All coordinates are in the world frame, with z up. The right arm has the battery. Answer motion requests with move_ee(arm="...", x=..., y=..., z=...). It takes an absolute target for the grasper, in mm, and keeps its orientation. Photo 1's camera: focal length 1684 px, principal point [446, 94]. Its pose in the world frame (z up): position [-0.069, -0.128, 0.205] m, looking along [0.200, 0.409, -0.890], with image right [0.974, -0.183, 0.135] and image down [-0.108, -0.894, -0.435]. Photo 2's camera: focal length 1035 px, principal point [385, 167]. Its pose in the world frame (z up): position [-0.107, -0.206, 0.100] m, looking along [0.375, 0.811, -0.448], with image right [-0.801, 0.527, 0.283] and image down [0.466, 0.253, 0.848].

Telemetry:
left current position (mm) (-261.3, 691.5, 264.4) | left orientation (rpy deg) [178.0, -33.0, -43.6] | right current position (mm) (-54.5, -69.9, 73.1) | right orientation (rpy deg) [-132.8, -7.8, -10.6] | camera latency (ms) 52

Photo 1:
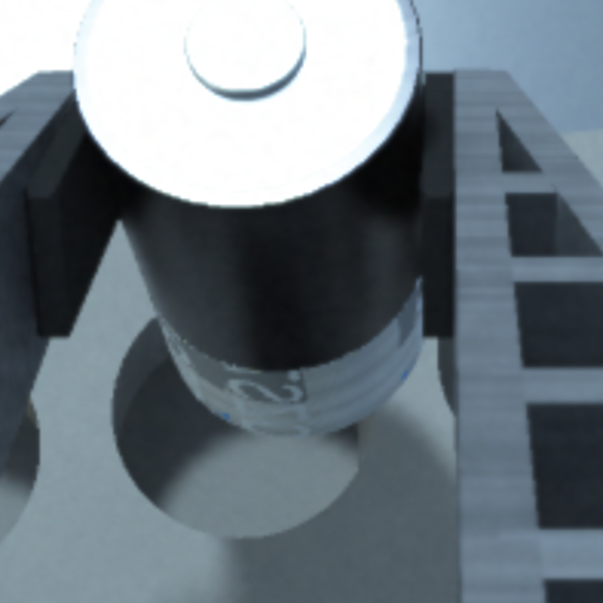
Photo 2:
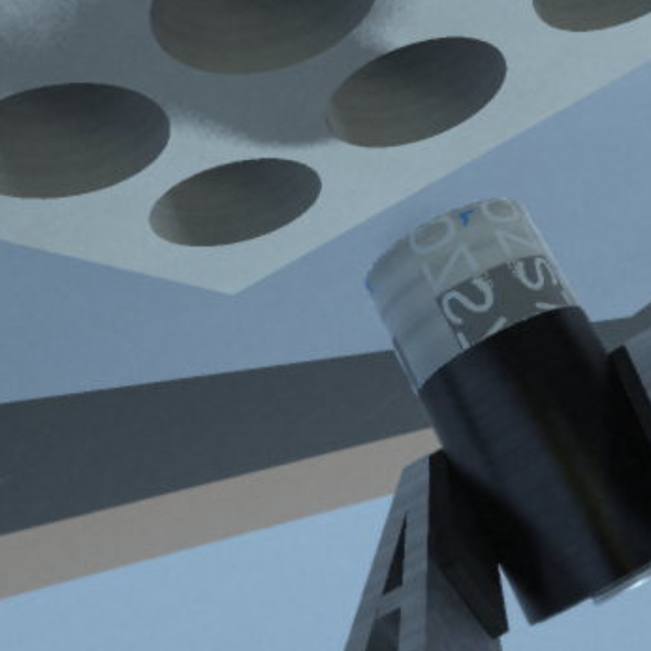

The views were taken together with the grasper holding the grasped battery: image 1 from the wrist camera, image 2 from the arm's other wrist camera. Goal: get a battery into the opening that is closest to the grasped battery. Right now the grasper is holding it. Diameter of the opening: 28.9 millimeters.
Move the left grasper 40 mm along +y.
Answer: move_ee(arm="left", x=-261.3, y=731.5, z=264.4)
